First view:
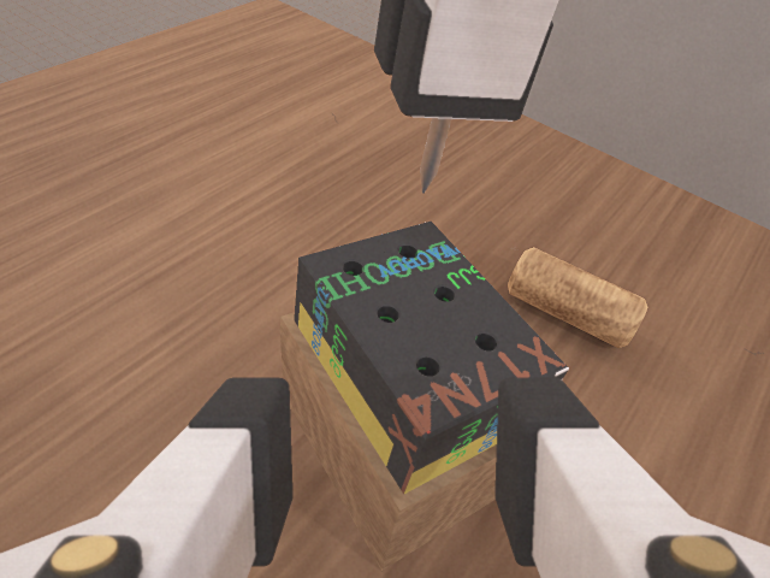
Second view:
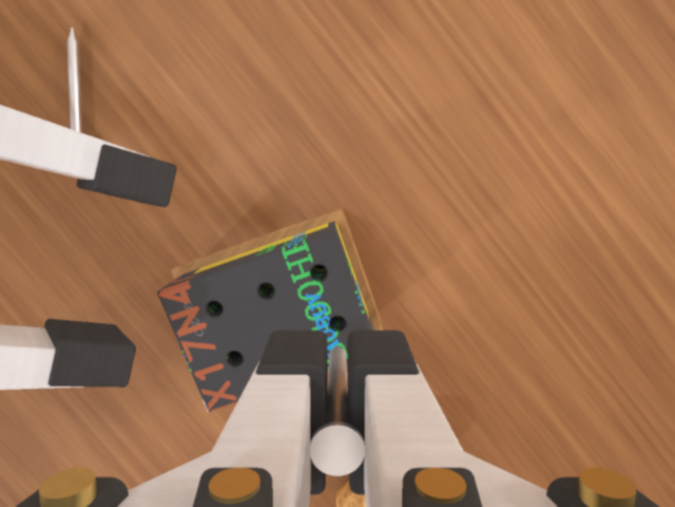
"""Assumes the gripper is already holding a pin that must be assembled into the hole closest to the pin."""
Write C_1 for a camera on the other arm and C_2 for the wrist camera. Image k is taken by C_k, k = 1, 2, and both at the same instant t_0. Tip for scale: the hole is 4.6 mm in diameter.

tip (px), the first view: (423,192)
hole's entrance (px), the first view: (408,250)
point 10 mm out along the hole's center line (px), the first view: (416,217)
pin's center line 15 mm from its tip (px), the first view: (438,130)
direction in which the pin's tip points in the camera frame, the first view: [-0.17, 0.70, 0.70]
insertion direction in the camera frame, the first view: [-0.17, 0.70, 0.70]
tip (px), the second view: (337,346)
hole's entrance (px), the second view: (337,324)
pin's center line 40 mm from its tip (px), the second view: (337,435)
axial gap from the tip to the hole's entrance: 16.8 mm
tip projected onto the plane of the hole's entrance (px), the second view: (337,324)
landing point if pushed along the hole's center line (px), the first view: (408,250)

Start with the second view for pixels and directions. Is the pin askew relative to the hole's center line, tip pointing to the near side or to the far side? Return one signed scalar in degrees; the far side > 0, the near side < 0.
0

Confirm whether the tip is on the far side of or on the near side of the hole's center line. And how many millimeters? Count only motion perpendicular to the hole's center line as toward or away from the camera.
0.0 mm
